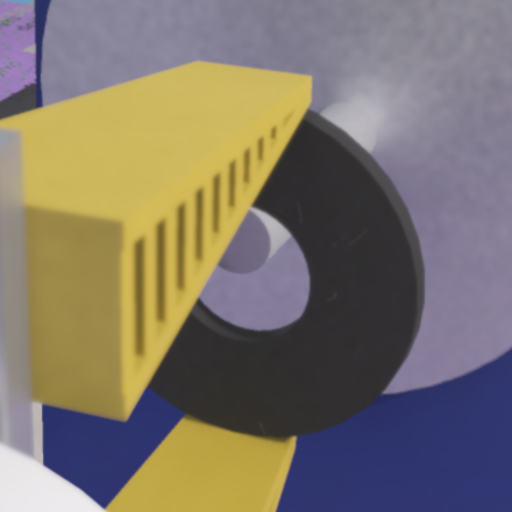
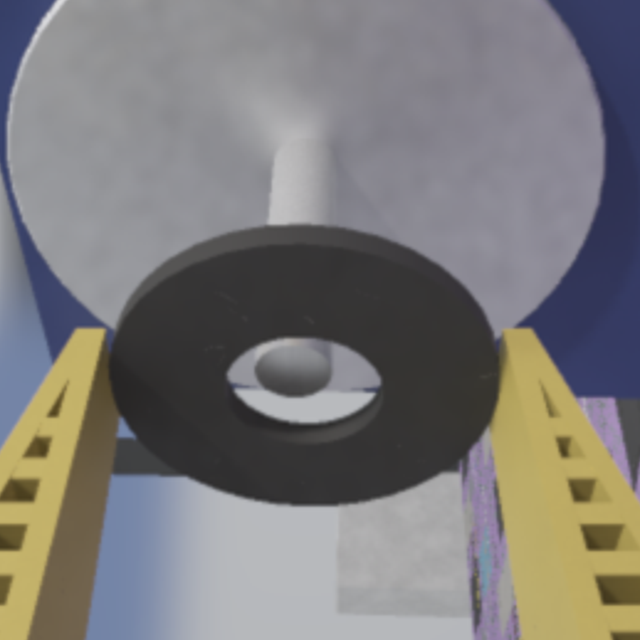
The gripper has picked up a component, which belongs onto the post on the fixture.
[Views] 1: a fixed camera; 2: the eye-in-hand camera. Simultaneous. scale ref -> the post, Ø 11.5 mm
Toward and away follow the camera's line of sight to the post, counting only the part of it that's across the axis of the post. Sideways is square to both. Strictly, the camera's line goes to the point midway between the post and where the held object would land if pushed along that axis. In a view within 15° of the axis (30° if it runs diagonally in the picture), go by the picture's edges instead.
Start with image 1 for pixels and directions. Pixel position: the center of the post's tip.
[235, 239]
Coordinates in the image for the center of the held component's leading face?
[249, 262]
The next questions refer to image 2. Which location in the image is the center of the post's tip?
[293, 372]
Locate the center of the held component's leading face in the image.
[304, 372]
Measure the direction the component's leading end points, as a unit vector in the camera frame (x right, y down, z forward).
[0.04, -0.74, 0.67]
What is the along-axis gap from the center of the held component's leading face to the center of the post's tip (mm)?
3 mm
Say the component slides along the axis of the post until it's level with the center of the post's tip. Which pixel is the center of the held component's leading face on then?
[305, 355]
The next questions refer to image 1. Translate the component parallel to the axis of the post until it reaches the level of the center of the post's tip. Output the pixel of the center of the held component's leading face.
[257, 254]
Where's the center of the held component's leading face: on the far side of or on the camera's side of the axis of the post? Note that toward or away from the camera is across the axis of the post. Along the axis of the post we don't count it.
Camera's side
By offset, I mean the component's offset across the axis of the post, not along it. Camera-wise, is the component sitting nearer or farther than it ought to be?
nearer
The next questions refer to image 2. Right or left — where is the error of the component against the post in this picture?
Right
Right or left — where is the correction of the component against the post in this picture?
Left
